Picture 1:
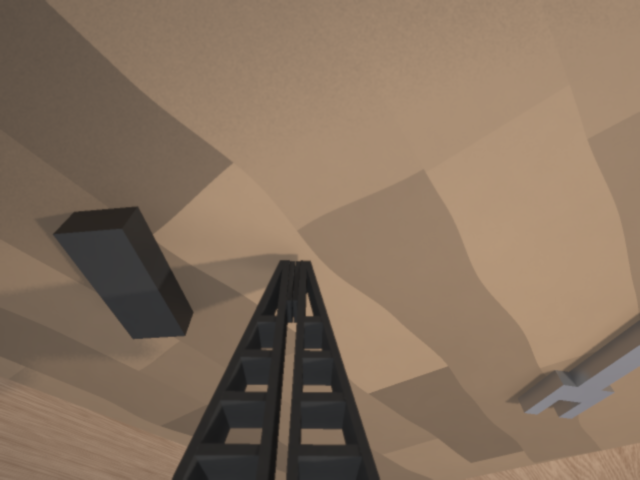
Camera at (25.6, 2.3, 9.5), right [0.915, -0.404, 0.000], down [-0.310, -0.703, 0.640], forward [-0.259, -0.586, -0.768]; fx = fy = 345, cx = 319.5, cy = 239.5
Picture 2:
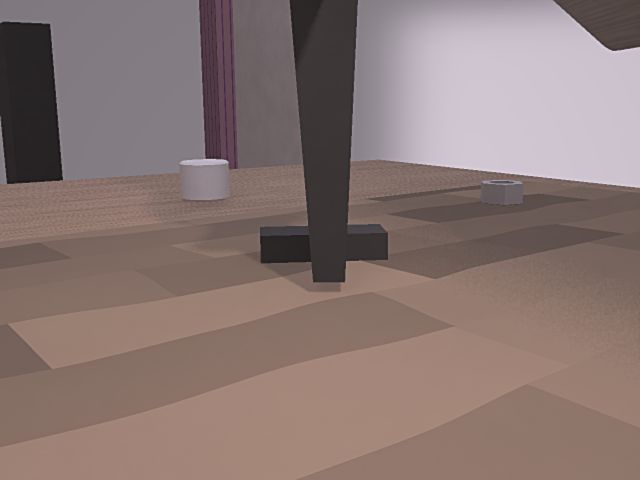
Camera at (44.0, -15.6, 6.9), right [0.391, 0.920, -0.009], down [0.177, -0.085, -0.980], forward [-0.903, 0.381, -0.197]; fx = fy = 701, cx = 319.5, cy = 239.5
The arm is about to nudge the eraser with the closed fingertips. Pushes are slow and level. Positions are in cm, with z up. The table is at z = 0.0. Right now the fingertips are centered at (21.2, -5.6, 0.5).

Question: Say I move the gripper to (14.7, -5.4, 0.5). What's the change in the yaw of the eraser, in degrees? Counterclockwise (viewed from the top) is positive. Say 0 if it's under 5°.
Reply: -35
